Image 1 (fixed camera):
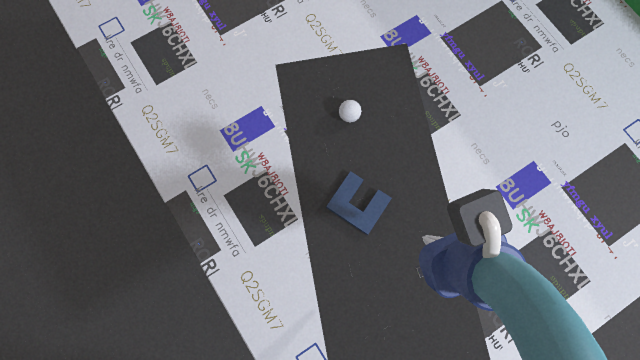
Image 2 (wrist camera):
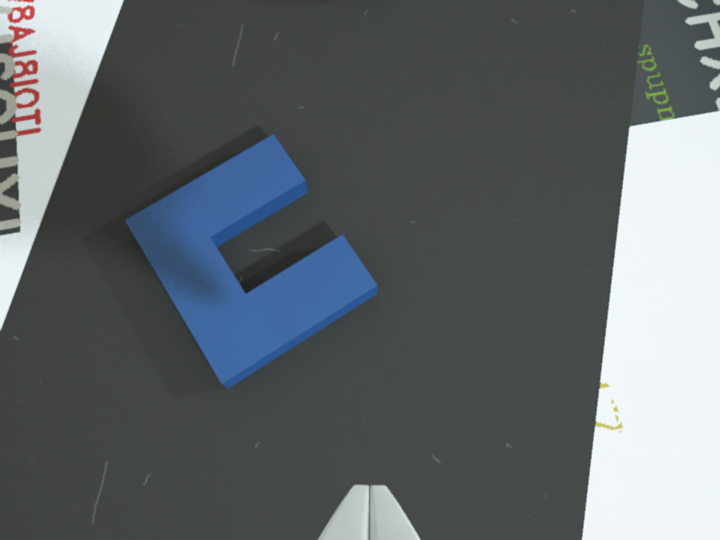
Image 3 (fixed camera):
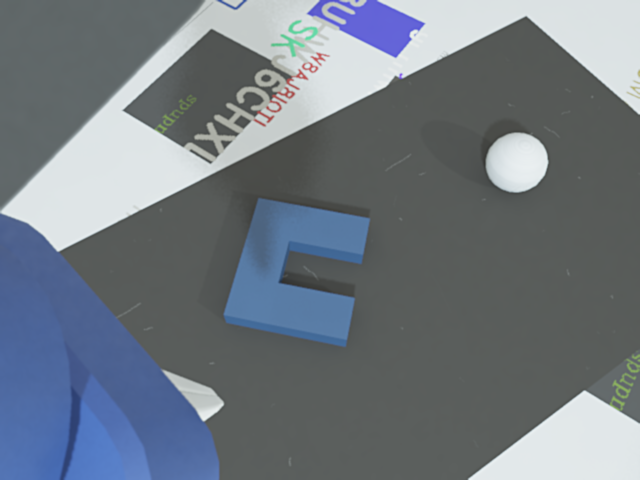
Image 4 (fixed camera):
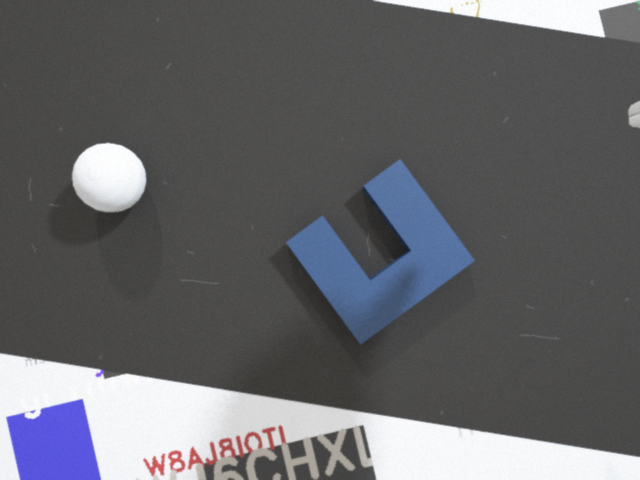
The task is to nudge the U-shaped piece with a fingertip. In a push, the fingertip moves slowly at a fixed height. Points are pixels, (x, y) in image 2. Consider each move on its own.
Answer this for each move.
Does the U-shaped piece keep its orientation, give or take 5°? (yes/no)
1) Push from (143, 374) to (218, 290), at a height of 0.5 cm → yes
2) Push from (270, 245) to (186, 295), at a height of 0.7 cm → yes
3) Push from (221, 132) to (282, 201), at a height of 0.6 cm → no
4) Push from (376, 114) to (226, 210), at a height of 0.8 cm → no
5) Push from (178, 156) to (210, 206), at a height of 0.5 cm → yes
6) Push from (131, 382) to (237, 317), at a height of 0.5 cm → no
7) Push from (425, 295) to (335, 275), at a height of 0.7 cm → yes
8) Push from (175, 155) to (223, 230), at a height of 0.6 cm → yes
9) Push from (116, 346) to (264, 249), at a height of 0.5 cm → yes
